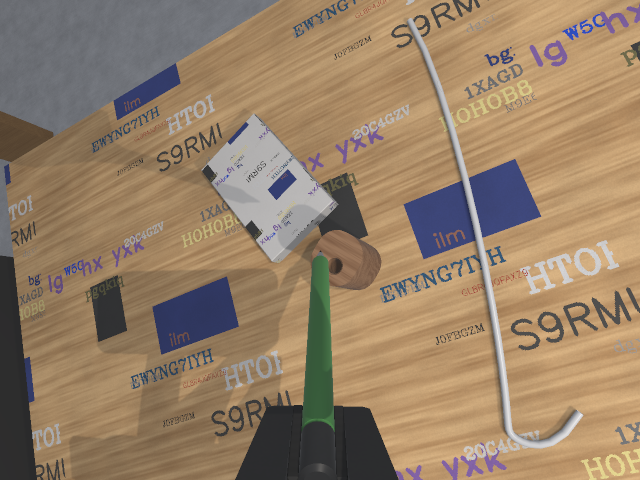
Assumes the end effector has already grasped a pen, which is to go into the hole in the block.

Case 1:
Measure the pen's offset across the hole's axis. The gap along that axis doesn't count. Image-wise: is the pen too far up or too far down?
Too far up
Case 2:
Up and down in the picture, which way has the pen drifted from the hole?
Up
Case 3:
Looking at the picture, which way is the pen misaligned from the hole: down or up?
Up
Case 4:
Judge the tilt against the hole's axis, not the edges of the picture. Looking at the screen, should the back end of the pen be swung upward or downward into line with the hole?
upward
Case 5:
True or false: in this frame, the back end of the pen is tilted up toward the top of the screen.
False
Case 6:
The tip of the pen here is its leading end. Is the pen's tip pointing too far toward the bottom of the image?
No
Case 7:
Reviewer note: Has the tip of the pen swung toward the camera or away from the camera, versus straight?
The tip has swung 29° away from the camera.
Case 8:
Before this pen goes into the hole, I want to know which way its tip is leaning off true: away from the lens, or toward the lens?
Away from the lens
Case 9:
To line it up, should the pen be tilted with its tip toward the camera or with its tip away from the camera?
Tilt it 29° with its tip toward the camera.
